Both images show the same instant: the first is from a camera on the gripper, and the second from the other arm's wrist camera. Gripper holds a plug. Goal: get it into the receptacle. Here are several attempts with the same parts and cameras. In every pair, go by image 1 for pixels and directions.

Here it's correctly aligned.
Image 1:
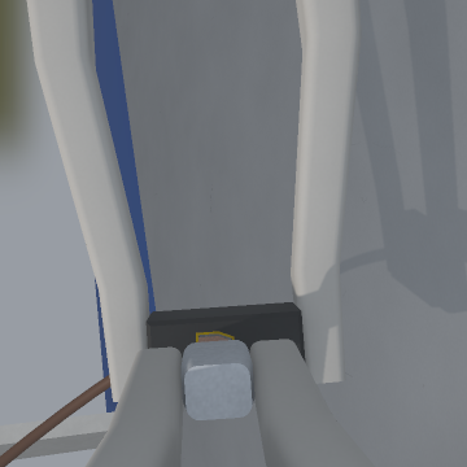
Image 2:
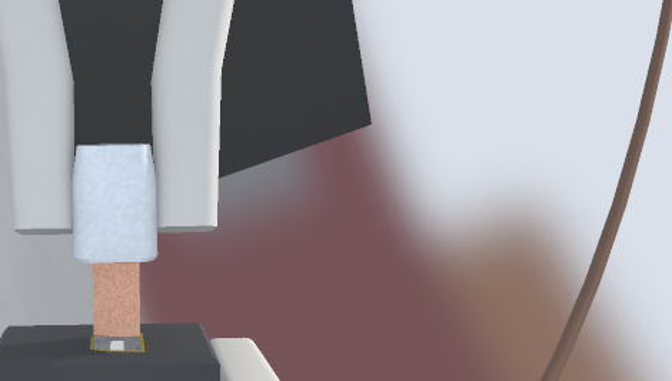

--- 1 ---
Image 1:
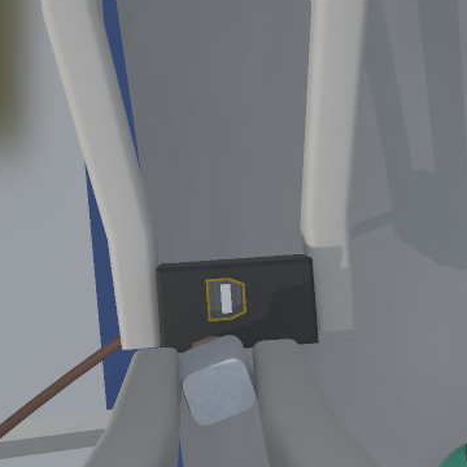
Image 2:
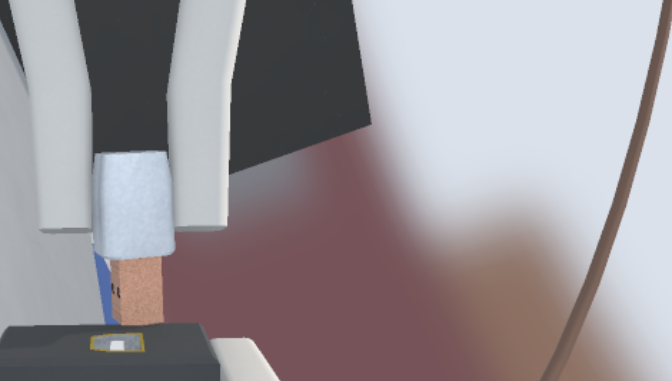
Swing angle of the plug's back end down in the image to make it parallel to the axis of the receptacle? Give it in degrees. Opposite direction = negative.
0
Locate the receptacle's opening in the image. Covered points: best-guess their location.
(226, 299)

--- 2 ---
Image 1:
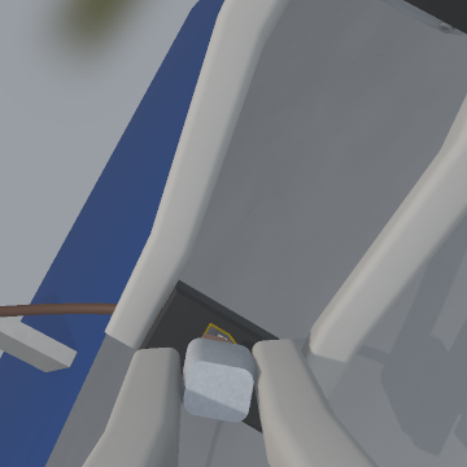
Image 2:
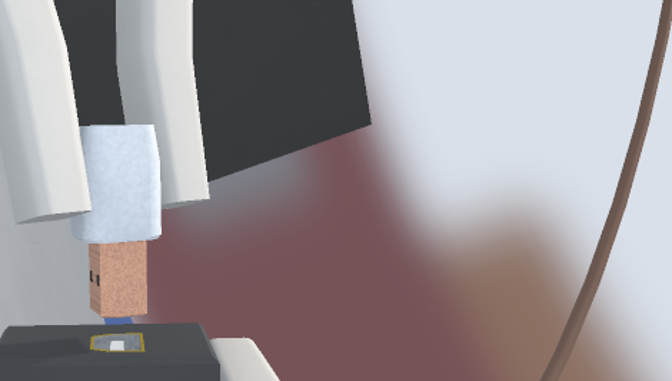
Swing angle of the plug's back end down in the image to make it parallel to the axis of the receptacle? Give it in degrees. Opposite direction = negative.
0
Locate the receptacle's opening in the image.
(216, 349)

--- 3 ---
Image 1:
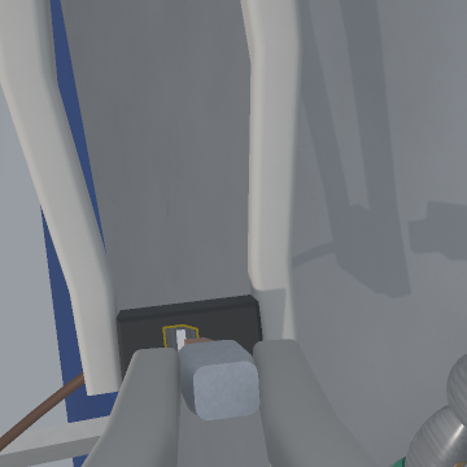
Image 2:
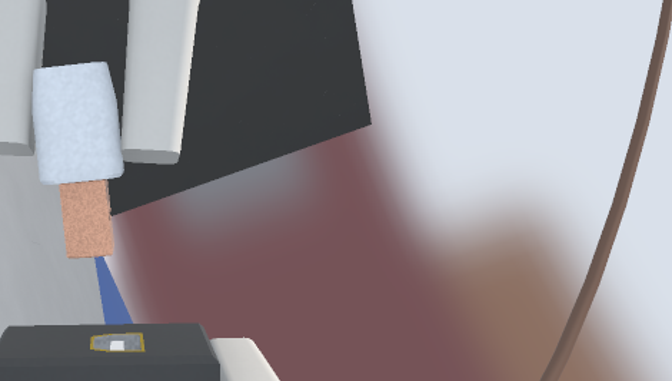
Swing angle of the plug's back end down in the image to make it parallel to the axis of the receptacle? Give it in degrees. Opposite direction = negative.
0
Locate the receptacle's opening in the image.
(182, 343)
